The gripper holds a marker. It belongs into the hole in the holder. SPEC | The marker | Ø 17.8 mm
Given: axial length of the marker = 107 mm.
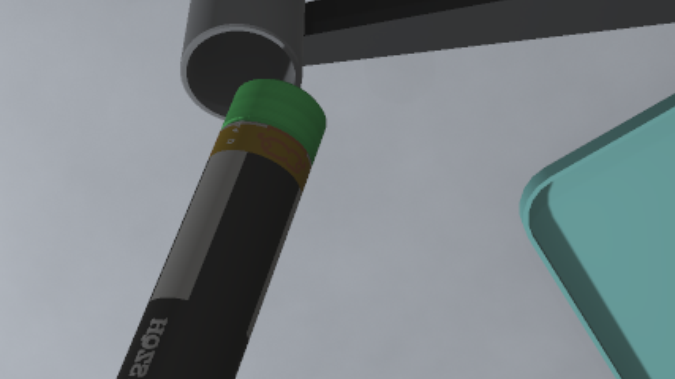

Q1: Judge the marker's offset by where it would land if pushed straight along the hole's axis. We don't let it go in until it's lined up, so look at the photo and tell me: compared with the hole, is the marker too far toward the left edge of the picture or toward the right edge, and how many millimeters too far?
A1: Toward the right edge, 8 mm
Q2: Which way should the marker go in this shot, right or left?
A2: It should go left.
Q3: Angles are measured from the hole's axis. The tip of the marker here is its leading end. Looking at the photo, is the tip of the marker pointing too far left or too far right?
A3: It's pointing too far right.
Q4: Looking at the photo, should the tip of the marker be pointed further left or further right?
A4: It should be pointed further left.
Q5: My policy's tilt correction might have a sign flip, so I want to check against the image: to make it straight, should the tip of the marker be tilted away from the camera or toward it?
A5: The tip should be tilted away from the camera.
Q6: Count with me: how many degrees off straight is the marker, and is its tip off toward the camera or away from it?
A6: 14.3 degrees, toward the camera.
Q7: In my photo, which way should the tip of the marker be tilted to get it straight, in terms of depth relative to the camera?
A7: Away from the camera
